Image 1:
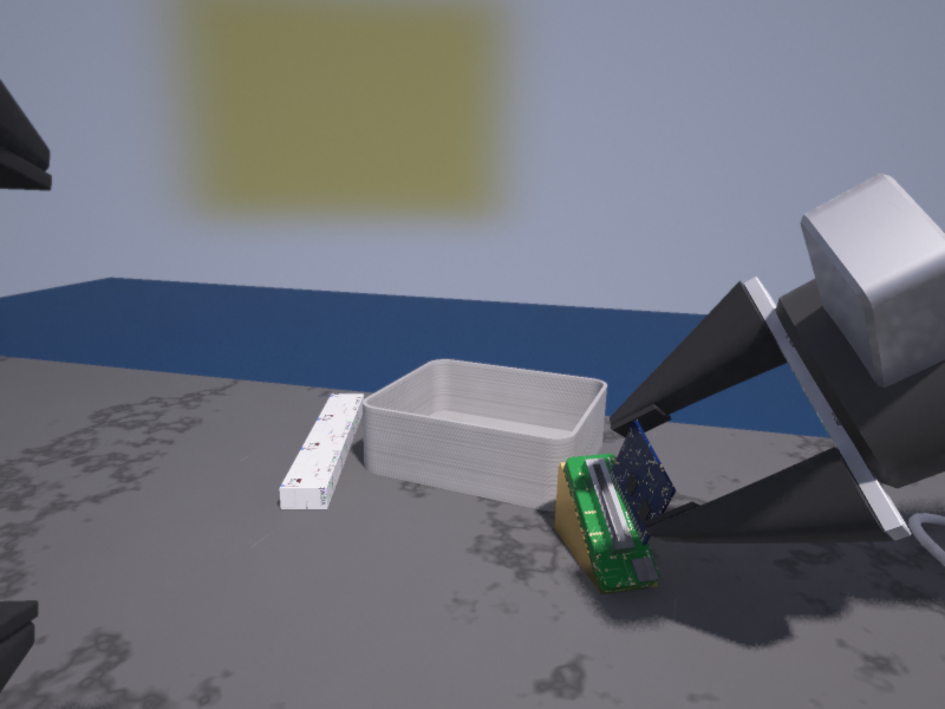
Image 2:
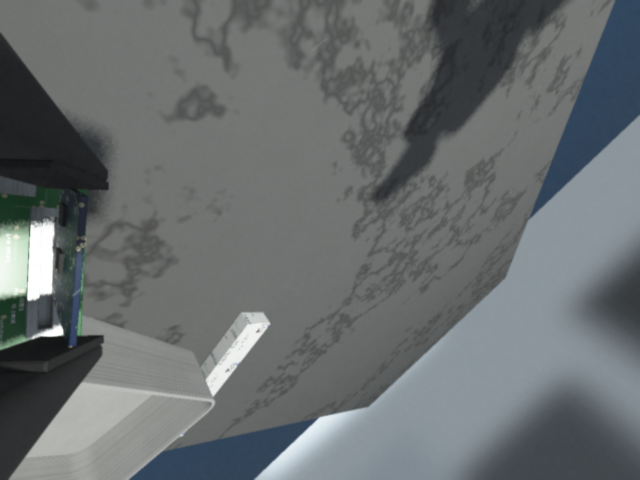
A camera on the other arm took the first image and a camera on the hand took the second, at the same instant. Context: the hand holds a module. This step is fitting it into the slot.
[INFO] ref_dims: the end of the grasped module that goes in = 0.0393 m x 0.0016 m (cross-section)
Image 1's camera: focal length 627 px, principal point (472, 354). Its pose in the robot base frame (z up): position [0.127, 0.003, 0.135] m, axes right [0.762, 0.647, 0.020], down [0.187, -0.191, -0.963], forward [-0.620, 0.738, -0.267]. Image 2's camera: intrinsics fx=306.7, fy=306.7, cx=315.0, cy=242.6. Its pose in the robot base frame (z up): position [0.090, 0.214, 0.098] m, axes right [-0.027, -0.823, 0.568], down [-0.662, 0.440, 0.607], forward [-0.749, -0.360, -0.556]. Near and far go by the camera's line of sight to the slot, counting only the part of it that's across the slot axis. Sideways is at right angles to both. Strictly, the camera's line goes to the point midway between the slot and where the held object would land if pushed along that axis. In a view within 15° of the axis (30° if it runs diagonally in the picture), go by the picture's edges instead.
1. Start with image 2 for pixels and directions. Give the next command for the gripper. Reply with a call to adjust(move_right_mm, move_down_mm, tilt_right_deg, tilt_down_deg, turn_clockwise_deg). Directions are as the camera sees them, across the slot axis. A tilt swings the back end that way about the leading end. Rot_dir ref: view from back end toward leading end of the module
adjust(-1.7, 11.5, 2, -10, 0)
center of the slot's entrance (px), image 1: (609, 501)
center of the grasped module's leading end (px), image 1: (626, 508)
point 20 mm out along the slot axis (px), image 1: (622, 481)
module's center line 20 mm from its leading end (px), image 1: (640, 480)
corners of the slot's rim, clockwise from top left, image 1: (592, 464), (599, 463), (626, 541), (619, 542)
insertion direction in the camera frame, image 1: [-0.16, 0.63, 0.76]
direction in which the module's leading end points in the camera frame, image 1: [-0.14, 0.76, 0.63]
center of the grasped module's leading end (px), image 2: (59, 242)
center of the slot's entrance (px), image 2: (47, 272)
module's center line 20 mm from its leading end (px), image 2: (68, 257)
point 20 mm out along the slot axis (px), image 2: (55, 278)
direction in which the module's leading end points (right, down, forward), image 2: [-0.69, -0.21, 0.69]
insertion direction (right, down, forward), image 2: [-0.73, -0.03, 0.68]
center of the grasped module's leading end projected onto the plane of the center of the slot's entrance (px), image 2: (52, 241)
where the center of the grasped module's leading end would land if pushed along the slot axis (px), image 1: (614, 523)
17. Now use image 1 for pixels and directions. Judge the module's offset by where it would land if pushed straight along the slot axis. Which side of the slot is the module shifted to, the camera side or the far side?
The camera side, 8.2 mm.
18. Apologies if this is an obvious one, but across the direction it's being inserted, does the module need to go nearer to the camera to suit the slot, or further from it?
further
